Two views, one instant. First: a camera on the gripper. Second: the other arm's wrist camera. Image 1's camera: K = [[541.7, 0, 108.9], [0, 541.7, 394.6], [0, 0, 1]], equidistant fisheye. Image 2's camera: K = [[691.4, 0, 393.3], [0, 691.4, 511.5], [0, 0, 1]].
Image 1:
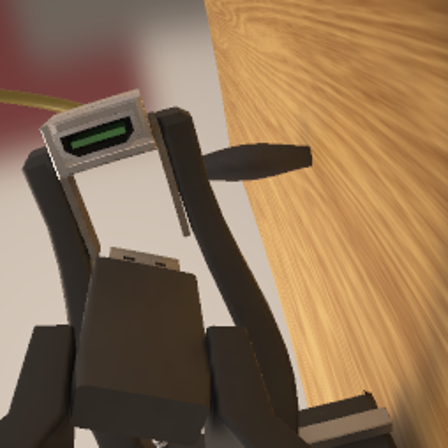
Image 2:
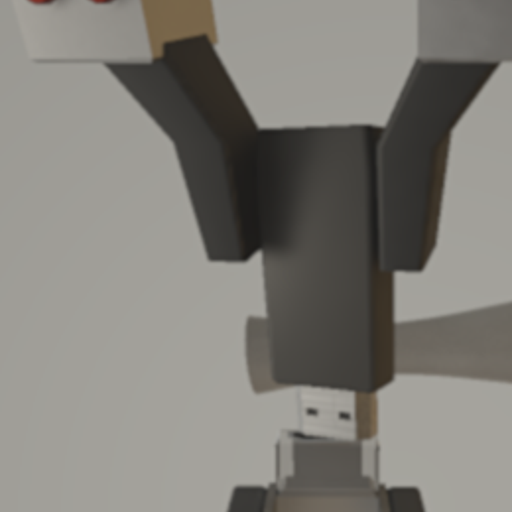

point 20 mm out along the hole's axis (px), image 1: [91, 157]
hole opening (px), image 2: [327, 436]
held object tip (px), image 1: [142, 261]
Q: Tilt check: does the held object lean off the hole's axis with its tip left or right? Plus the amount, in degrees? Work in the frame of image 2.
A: 3 deg right
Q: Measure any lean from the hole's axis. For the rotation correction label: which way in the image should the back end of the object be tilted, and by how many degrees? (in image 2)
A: Right, 3°
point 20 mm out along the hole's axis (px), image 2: [328, 338]
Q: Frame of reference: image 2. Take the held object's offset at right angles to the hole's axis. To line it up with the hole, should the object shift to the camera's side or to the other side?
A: the other side
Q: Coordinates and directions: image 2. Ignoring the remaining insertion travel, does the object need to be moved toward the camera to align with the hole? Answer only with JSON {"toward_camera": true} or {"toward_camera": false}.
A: {"toward_camera": false}
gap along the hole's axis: 7 mm
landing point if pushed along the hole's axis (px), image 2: [335, 474]
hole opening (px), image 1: [98, 138]
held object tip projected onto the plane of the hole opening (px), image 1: [142, 249]
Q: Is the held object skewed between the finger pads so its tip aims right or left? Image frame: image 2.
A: right
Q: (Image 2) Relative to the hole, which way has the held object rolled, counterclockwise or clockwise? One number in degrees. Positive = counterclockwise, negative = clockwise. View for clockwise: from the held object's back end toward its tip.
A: -28
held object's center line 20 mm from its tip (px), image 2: [330, 314]
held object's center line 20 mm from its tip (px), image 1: [141, 313]
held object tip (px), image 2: [335, 434]
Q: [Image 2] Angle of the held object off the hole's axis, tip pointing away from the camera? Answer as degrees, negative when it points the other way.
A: 4
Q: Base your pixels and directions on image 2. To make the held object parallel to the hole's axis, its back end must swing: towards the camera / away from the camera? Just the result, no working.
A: away
